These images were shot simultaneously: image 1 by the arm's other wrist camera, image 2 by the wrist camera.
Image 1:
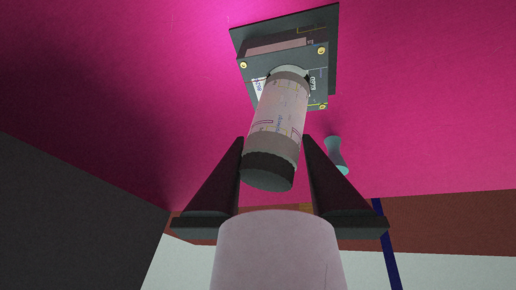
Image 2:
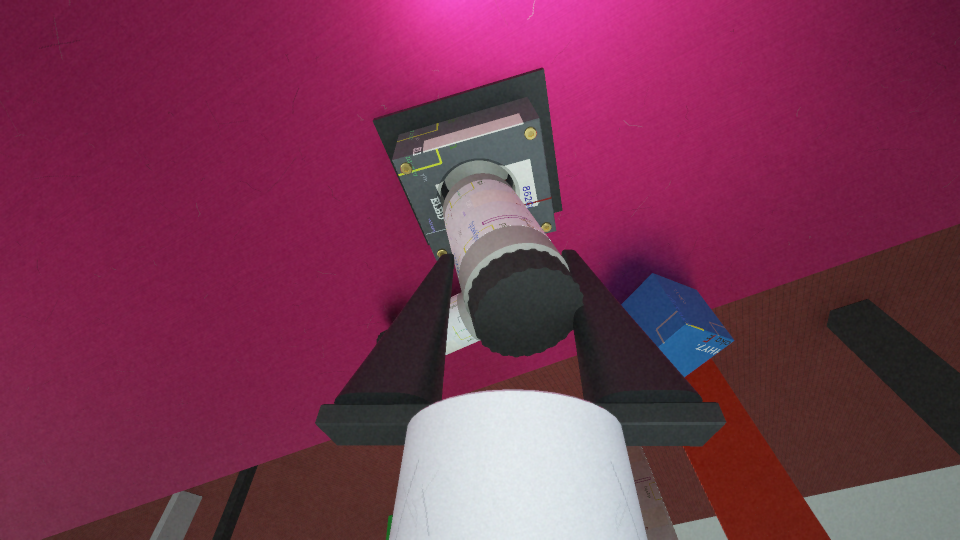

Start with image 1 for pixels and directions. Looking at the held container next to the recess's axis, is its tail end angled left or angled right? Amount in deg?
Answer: left, 7 degrees
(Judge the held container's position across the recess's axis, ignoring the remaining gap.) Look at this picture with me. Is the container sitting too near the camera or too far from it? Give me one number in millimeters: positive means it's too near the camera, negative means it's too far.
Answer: +3 mm
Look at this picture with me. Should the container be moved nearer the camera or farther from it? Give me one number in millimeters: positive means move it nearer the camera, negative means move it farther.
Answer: -3 mm
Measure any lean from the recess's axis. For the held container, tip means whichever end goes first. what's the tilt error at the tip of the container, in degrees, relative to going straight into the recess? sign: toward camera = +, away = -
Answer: +7°
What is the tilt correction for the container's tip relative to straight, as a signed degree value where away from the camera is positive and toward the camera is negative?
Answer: +7°
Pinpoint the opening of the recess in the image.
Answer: [287, 86]
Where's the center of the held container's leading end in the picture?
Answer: [286, 88]
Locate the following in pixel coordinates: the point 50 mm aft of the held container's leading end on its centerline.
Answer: [275, 133]
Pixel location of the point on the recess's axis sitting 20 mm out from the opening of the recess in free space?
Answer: [286, 100]
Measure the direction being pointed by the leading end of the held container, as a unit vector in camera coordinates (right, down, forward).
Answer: [0.24, -0.84, 0.49]
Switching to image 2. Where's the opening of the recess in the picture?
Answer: [478, 198]
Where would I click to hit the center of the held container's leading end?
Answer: [479, 208]
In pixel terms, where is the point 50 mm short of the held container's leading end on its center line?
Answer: [501, 256]
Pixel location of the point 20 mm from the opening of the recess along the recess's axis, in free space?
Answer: [481, 218]
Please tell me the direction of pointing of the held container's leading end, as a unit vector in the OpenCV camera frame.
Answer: [-0.19, -0.54, 0.82]
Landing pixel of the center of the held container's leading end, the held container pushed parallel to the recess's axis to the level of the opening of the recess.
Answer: [479, 203]
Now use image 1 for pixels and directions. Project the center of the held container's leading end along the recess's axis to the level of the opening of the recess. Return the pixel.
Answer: [287, 84]
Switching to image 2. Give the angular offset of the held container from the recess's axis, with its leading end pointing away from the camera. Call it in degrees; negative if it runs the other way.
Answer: +6
